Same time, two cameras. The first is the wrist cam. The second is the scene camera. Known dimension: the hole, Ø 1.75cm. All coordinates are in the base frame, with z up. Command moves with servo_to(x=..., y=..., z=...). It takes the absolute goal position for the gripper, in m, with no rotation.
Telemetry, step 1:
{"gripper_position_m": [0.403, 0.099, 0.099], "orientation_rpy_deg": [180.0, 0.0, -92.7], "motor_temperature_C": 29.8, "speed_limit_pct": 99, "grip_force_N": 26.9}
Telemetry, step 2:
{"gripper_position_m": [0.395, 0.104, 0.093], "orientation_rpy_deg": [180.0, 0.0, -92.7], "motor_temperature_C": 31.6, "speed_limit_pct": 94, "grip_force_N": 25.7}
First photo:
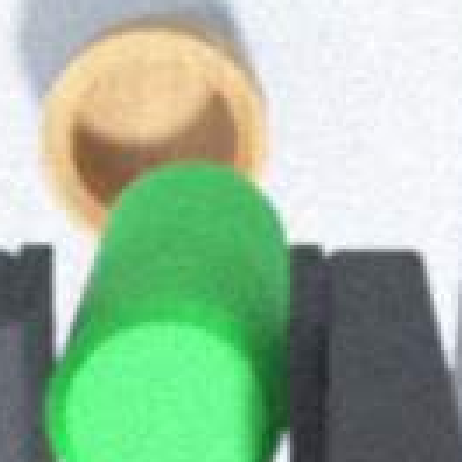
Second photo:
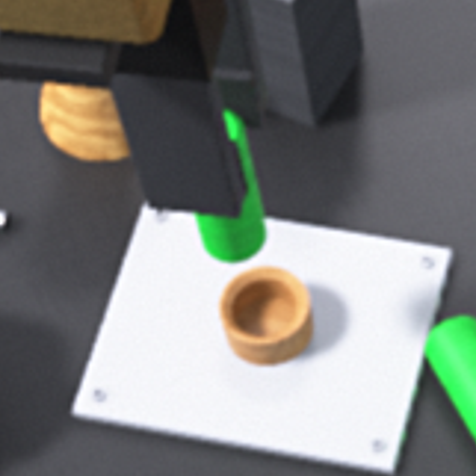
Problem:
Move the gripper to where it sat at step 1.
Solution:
servo_to(x=0.403, y=0.099, z=0.099)
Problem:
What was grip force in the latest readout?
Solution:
25.7 N
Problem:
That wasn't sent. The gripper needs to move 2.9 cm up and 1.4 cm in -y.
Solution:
servo_to(x=0.395, y=0.090, z=0.122)
